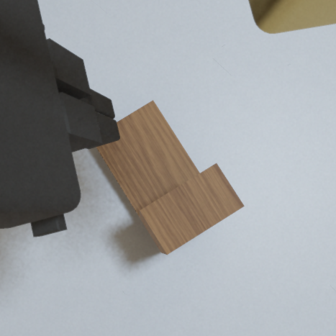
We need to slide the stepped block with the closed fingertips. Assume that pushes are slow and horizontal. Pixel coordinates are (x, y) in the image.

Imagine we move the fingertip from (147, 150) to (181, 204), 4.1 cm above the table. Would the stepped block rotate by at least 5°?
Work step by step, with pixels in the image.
In the image, it goes mostly down.
The center of mass is at (172, 195).
The push's line passes through the center of mass.
Pushing down, through the center of mass, slides it with almost no turn.
Answer: No
